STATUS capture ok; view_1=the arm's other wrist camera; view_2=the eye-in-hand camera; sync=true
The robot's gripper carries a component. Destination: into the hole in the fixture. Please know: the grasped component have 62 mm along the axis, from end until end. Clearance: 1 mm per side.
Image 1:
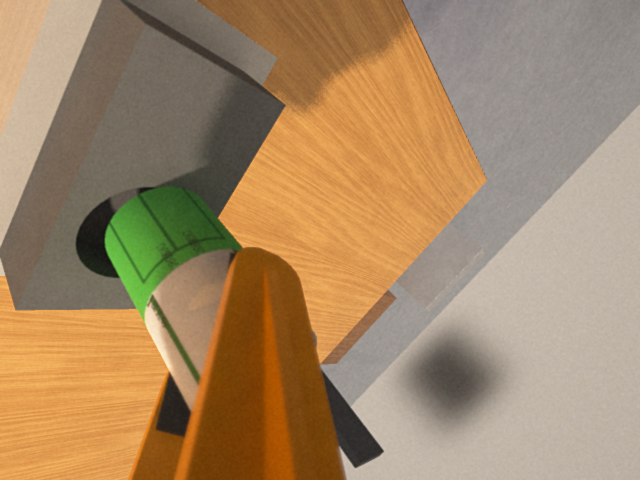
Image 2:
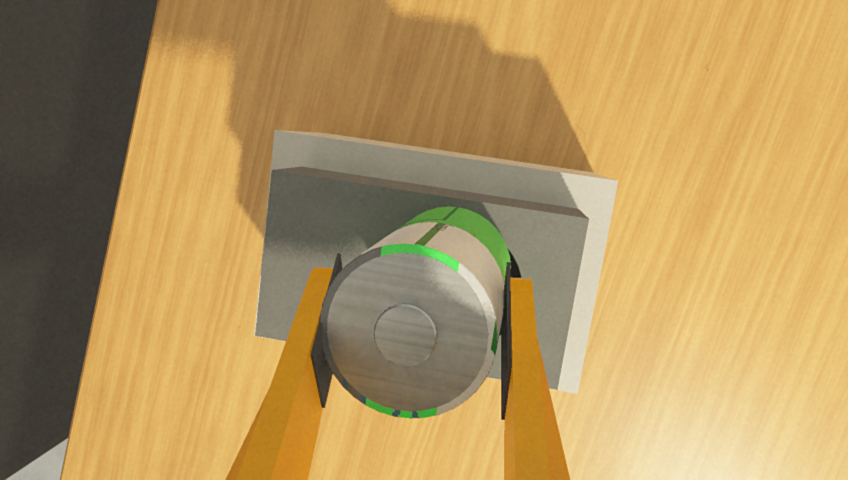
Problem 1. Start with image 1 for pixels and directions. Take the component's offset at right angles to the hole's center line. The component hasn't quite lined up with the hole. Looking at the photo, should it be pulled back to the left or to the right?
It should be pulled back to the left.
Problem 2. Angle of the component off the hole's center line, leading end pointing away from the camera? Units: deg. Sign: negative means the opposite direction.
2
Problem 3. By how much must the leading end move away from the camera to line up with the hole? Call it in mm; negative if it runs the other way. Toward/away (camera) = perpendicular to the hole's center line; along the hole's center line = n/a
-2.2
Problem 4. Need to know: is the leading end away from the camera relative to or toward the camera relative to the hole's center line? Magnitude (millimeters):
Away, 2.2 mm
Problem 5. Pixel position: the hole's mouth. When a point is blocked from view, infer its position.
x=138, y=235
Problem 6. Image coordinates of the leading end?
x=160, y=231
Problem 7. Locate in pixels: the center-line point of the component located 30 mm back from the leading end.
x=202, y=293
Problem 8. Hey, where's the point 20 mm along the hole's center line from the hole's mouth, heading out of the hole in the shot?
x=164, y=278
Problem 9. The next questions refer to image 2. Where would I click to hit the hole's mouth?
x=458, y=288
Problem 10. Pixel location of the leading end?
x=449, y=266
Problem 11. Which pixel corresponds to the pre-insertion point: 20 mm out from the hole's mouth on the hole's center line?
x=452, y=306
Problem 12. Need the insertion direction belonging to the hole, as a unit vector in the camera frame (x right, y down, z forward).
[0.12, -0.15, 0.98]
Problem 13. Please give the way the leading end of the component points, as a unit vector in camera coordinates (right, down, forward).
[0.16, -0.16, 0.97]
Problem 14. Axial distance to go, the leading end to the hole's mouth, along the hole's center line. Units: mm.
0.8 mm
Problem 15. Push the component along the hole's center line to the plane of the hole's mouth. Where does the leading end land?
x=450, y=266
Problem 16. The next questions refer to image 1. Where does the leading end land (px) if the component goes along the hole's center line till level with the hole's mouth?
x=159, y=229
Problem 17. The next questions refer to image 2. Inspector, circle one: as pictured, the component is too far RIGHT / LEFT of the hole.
Left
